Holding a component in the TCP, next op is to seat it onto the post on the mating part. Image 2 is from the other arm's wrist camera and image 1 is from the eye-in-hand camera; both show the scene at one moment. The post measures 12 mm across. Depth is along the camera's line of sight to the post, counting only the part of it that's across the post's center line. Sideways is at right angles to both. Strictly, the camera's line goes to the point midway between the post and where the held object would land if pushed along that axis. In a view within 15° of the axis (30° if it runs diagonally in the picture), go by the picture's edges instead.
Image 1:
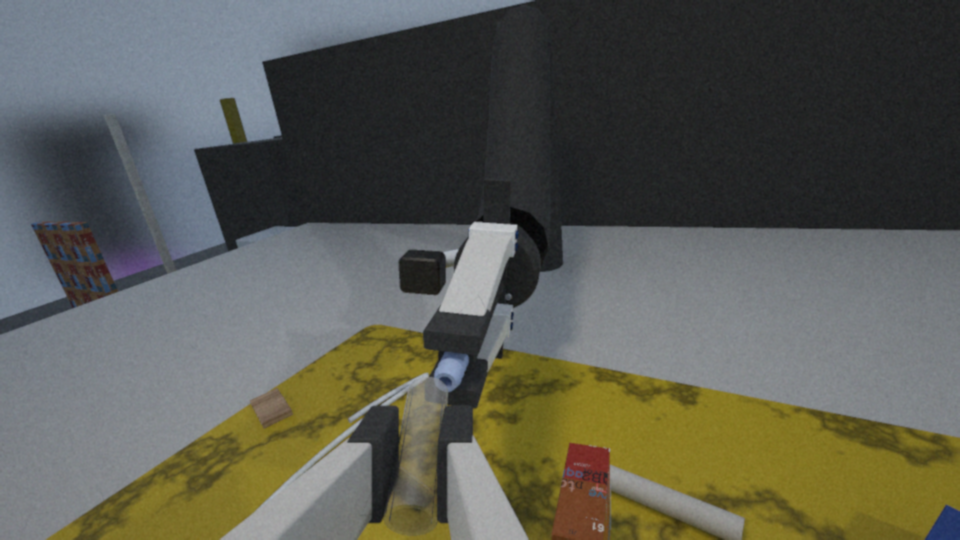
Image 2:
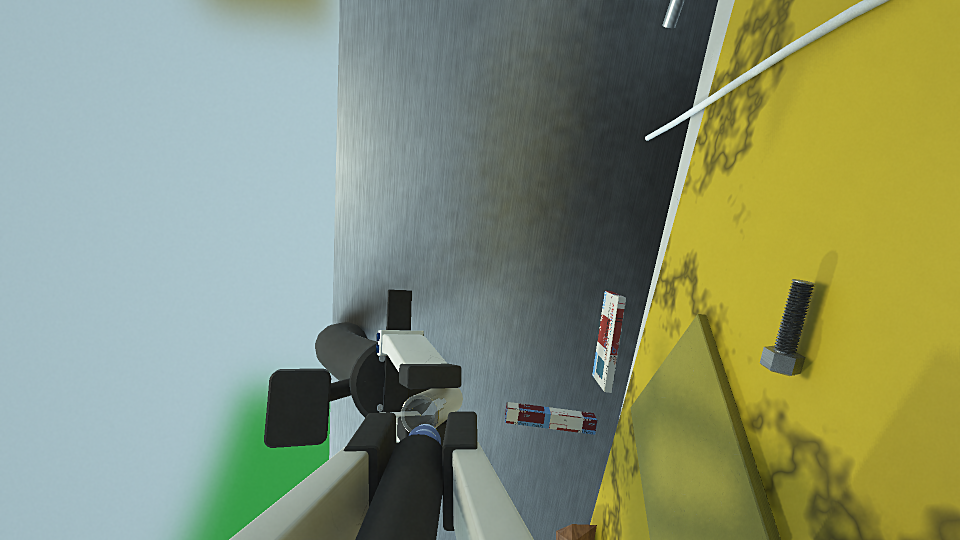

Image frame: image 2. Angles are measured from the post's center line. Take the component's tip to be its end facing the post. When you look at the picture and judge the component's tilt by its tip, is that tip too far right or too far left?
The tip is too far left.

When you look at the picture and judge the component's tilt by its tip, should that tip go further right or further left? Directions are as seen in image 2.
The tip should go further right.

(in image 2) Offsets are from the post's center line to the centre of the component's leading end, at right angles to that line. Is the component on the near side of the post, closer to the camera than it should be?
Yes

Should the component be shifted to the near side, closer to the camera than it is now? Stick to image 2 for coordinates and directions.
No

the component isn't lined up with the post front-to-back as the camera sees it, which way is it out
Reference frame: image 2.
forward, toward the camera

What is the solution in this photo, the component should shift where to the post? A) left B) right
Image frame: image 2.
B

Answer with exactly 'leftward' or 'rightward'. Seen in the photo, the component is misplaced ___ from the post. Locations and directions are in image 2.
leftward

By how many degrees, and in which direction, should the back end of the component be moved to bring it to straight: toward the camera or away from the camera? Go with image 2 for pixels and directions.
8°, toward the camera

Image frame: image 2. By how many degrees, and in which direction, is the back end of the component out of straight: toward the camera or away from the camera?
8°, away from the camera

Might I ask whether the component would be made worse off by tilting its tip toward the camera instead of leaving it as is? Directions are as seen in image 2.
Yes
